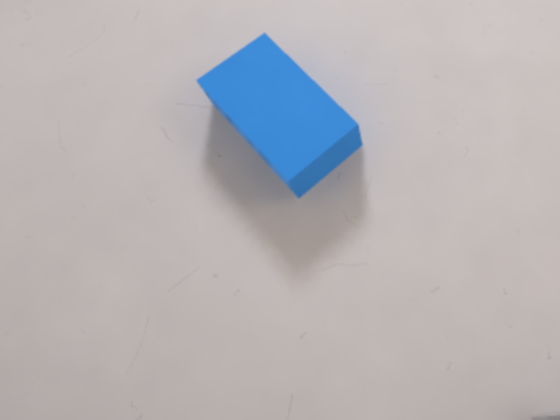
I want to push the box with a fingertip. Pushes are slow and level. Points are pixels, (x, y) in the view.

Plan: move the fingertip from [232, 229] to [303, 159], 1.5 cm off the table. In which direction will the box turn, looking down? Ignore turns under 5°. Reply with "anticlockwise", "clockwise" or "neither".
anticlockwise
